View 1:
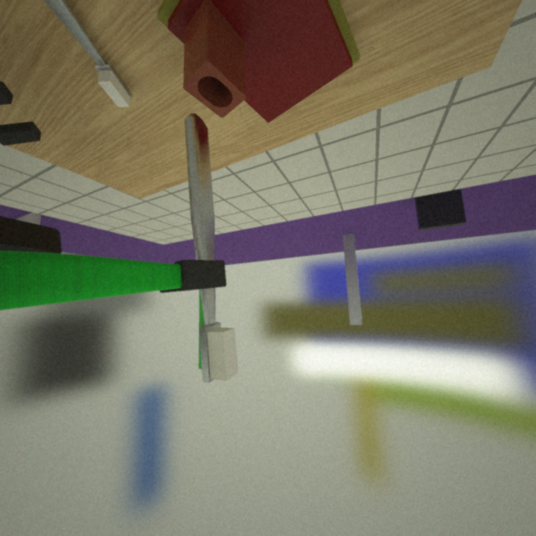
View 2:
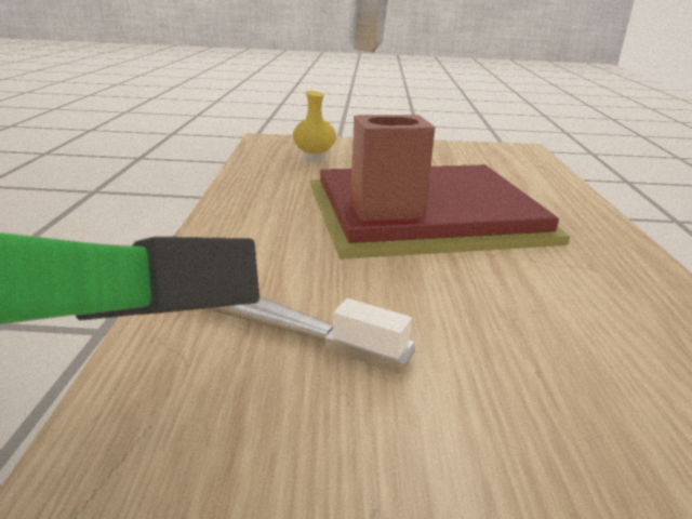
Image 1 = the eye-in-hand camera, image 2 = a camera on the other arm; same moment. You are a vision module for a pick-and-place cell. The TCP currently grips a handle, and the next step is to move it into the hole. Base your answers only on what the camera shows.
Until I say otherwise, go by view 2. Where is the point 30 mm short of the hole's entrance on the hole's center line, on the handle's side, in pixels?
[399, 42]

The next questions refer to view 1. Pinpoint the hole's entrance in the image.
[215, 93]

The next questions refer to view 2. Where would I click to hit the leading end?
[363, 50]

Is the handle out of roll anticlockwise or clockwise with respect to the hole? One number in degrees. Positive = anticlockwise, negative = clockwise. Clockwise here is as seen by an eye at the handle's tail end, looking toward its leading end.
-12.0

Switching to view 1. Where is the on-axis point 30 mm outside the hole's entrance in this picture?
[215, 139]

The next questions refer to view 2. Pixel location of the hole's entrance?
[393, 121]

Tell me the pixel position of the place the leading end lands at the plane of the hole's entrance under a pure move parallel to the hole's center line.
[360, 120]

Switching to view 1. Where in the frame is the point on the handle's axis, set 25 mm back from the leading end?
[199, 164]

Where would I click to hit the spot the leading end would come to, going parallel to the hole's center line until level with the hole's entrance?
[196, 74]

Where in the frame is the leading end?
[196, 118]

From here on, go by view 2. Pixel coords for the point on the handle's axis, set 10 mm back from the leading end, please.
[367, 22]

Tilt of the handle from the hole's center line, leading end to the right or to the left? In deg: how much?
4.7° left

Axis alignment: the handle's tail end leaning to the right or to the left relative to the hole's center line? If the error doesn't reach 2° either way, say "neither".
right

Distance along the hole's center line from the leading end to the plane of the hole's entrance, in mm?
27 mm

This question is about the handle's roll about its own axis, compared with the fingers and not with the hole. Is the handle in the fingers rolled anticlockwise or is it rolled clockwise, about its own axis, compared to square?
clockwise

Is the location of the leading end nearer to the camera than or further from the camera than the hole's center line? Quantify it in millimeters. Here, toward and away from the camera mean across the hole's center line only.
2 mm nearer

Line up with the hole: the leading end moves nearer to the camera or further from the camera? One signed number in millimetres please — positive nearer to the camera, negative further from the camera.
-2
